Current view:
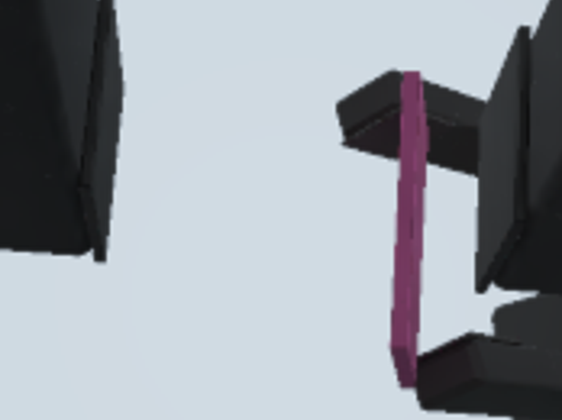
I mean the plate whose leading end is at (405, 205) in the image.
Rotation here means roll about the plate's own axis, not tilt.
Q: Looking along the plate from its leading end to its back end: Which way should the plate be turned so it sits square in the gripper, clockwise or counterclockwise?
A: counterclockwise
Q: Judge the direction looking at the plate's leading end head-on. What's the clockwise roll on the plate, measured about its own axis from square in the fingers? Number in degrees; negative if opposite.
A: 18
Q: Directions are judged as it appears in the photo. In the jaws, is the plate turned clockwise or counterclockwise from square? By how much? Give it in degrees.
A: clockwise, 18°
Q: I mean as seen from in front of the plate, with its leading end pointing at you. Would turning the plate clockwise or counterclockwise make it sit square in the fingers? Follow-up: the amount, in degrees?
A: counterclockwise, 18°
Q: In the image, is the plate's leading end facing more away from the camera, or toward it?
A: toward
